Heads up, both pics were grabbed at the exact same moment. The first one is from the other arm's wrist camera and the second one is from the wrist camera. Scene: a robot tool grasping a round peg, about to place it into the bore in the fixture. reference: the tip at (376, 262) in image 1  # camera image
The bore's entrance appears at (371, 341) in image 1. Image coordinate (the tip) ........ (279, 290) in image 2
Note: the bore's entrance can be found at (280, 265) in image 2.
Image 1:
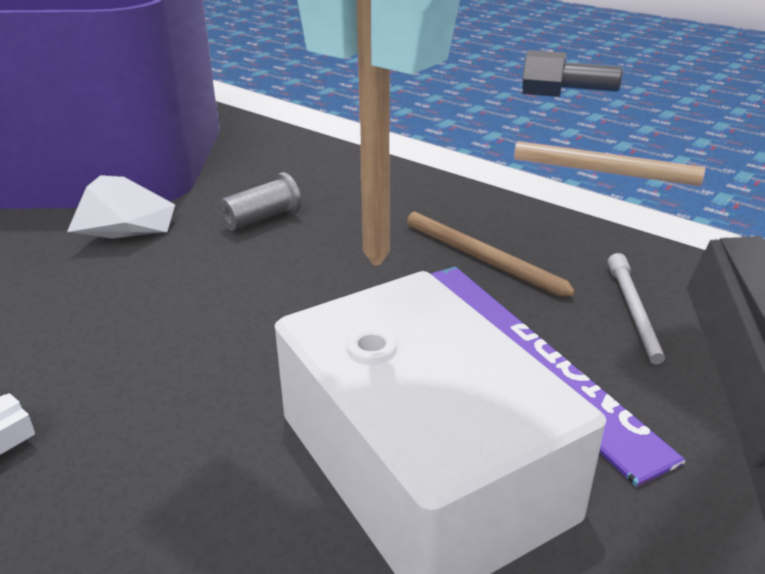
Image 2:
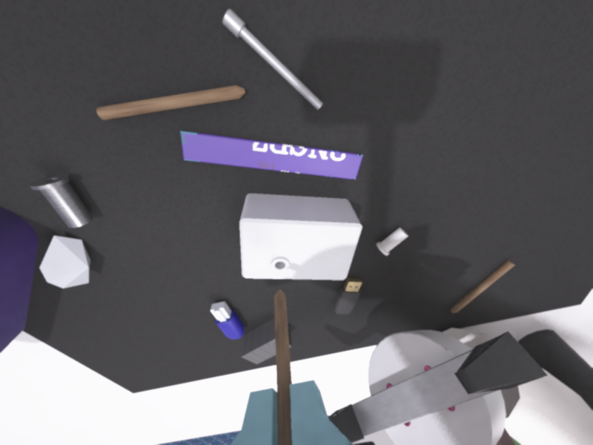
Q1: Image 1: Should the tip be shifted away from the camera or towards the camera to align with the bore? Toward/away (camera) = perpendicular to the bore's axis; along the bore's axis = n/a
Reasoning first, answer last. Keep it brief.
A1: Image 1: tip at (376, 262), bore at (371, 341)
Image 2: tip at (279, 290), bore at (280, 265)
Let g be the gap along the axis, d the offset away from image 1's camera, and s the offset to the right in image 1
s ≈ 1.3 mm
In image 1 it looks 17.0 mm out along the axis: 0.8 g + 0.61 d = 17.0
In image 2 it looks 13.0 mm out along the axis: 0.7 g - 0.39 d - 0.59 s = 13.0
Solving: g = 20.3 mm, d = 1.2 mm
=> Towards

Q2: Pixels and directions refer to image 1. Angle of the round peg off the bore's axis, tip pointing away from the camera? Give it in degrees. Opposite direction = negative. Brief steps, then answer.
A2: Tip at (376, 262)
30 mm back along its center line: (374, 134)
If it were straight, that would be at (375, 131)
The difference has a component of 2.8 px towards the camera
At about 1.9 px/mm, that's 2.8 / 1.9 = 1.5 mm
Its tail end leans asin(1.5 / 30) = 3° that way, so its tip points away from the camera
=> 3
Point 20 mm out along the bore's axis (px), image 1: (370, 267)
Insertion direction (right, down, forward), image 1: [0.00, 0.84, 0.55]
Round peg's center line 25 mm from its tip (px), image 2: (281, 337)
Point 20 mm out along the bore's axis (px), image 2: (280, 292)
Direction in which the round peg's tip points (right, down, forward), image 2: [-0.10, -0.58, 0.81]
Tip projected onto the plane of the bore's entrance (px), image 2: (279, 263)
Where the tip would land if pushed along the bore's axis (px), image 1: (377, 337)

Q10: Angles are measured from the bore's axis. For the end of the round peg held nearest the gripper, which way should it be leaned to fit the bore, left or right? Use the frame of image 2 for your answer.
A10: left

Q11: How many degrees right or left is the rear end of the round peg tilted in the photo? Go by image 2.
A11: 2° right.
